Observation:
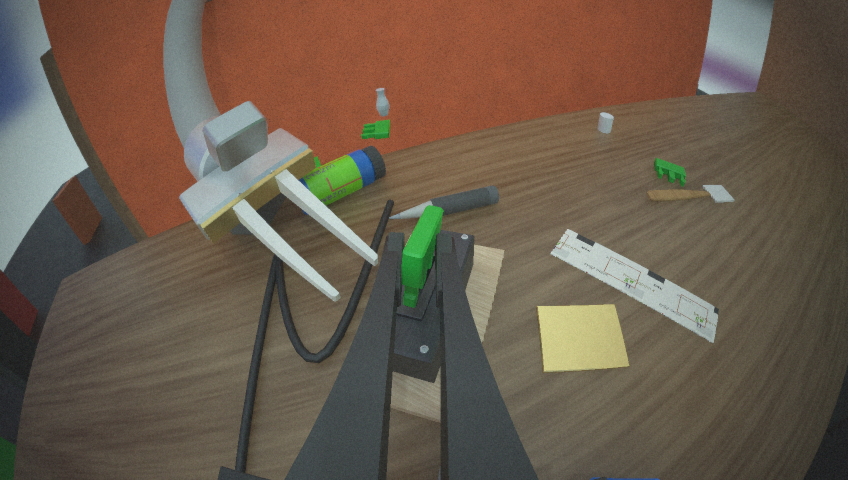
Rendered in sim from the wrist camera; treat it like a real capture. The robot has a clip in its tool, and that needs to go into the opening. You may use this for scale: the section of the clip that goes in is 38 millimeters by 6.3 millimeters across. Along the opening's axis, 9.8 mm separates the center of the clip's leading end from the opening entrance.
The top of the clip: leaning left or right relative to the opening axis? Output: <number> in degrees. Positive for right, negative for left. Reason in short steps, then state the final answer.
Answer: Bottom at [418, 283]
30 mm back along its center line: [423, 238]
If it were straight, that would be at [412, 243]
The difference has a component of 12.3 px right
At about 2.15 px/mm, that's 12.3 / 2.15 = 5.7 mm
Its top leans asin(5.7 / 30) = 11° that way, so its bottom points left
=> +11
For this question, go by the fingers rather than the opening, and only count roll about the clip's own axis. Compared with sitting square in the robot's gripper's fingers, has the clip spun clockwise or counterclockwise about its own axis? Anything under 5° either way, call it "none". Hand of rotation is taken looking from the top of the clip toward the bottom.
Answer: Clockwise
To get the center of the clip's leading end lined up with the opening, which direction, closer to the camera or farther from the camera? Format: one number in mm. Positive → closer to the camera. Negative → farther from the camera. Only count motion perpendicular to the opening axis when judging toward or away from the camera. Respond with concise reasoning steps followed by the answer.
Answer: Bottom at [418, 283], opening at [420, 279]
Gap along the axis ≈ 9.8 mm
Pushed straight in, it lands at [419, 294]
Its miss has a component of 14.5 px closer to the camera
Scale that way ≈ 1.41 px/mm
Offset = 14.5 / 1.41 = 10.3 mm
=> -10.3
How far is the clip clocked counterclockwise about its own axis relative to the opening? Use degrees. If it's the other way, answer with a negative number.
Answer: +3
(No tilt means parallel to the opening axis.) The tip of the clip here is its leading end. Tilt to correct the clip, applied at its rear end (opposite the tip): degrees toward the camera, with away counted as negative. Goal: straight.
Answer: 6°
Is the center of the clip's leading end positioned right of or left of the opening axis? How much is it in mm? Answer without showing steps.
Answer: Left, 1.7 mm
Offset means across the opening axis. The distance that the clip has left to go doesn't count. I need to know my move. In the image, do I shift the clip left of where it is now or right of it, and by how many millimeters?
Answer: Right of it, 1.7 mm
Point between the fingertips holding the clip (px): [419, 242]
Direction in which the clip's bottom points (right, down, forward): [-0.08, 0.80, 0.59]
